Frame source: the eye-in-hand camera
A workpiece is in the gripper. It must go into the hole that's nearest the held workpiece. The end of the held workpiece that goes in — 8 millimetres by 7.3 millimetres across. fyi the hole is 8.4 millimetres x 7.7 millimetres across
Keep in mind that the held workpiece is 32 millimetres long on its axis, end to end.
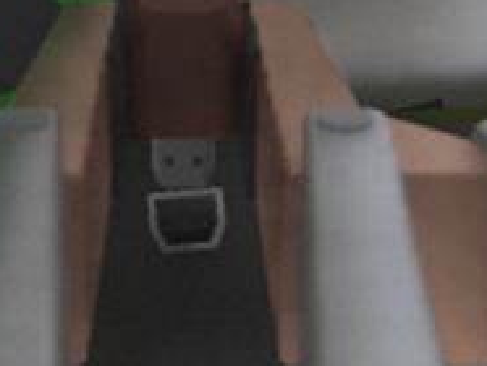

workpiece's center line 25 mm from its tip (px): [183, 32]
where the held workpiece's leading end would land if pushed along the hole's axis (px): [186, 210]
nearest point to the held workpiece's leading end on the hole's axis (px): [183, 174]
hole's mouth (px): [187, 219]

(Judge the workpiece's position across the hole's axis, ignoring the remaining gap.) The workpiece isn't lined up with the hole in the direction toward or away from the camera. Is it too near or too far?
Too far

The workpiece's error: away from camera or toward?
Away from the camera.
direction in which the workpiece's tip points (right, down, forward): [0.00, 0.70, 0.71]

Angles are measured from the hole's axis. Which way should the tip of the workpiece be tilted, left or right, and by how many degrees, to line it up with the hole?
Right, 3 degrees

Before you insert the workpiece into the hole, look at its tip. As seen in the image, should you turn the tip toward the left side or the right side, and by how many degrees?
The right side, 3 degrees

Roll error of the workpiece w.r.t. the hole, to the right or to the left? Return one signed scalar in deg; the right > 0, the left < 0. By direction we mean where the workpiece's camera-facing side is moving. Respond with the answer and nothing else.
-4
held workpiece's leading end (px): [183, 165]
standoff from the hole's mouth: 10.2 mm
